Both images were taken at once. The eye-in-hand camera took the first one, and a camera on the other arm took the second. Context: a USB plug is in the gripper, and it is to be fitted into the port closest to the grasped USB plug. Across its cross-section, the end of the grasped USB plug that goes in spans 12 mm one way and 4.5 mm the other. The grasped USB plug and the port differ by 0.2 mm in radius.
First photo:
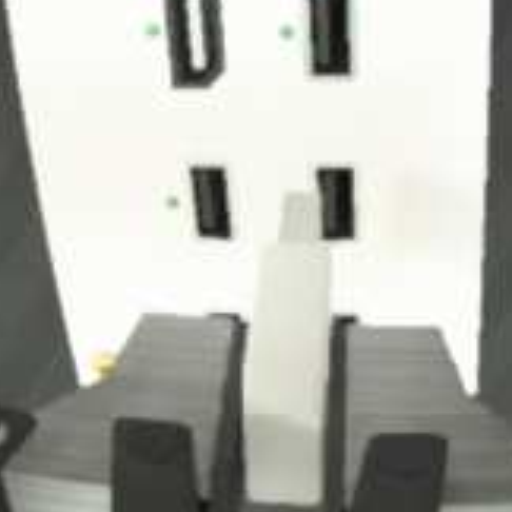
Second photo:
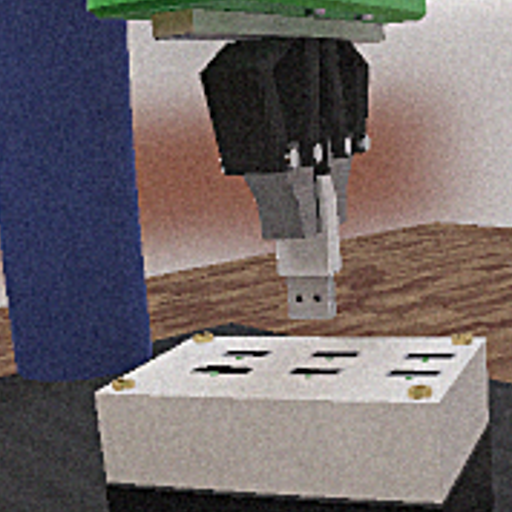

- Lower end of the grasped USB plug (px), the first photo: (301, 229)
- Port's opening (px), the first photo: (336, 204)
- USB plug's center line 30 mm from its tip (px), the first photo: (287, 404)
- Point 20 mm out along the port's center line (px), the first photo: (332, 301)
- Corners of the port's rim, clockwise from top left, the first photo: (316, 167), (353, 167), (355, 240), (319, 240)
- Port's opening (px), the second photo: (335, 354)
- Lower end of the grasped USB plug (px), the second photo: (313, 317)
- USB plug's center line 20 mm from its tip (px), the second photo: (307, 243)
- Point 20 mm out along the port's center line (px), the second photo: (330, 282)
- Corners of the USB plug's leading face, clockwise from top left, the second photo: (289, 319), (296, 315), (337, 315), (331, 319)
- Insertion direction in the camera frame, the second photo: [0.08, 0.98, 0.21]
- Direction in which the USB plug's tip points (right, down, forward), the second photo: [0.08, 0.98, 0.21]
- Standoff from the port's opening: 11 mm
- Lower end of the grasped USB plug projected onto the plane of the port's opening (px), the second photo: (316, 358)
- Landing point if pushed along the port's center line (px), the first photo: (306, 179)
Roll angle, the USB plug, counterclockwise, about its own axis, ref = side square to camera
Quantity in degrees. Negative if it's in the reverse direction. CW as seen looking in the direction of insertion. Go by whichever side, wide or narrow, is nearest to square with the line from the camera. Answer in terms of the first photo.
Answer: 3
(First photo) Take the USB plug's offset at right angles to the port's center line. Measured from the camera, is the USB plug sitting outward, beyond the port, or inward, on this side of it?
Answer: Inward
